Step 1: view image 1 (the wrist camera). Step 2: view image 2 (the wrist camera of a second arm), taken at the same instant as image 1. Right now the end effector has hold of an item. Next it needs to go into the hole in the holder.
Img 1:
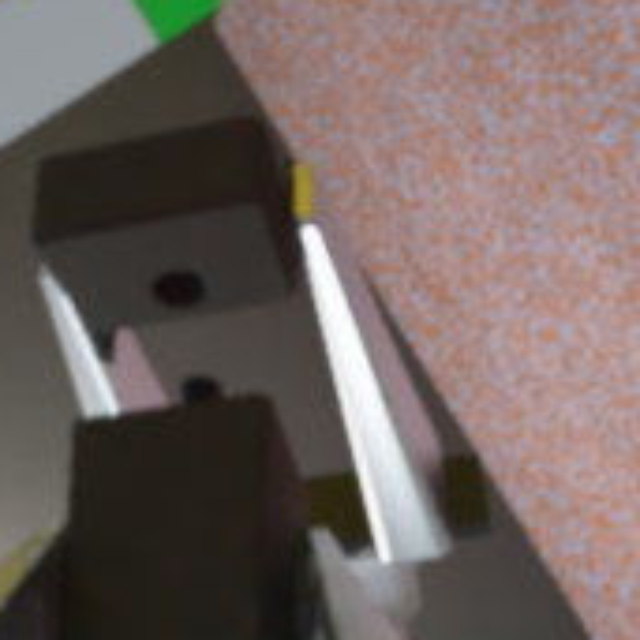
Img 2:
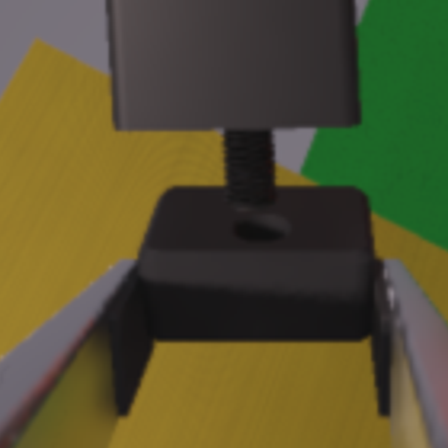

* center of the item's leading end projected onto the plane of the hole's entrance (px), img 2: [254, 266]
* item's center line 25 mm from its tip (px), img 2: [242, 34]
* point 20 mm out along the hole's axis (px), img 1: [179, 390]
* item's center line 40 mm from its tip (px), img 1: [189, 594]
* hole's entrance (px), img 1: [180, 290]
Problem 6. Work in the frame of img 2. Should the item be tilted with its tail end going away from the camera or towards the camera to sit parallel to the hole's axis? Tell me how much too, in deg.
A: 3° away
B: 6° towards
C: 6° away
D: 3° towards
B
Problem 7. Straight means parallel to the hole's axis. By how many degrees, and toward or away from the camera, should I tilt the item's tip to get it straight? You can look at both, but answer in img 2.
6 degrees, away from the camera.
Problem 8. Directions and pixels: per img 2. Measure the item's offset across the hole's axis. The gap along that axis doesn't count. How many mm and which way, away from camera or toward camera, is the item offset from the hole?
13 mm toward the camera.
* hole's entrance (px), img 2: [261, 227]
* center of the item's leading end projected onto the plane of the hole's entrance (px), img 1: [200, 334]
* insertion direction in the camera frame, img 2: [0.00, 0.88, 0.47]
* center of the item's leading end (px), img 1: [200, 388]
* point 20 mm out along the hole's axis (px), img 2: [257, 117]
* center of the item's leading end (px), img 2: [251, 201]
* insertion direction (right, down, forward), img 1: [-0.04, -0.88, 0.47]
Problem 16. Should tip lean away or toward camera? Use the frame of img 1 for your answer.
toward
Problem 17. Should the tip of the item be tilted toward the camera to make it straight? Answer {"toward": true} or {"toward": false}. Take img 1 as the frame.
{"toward": true}
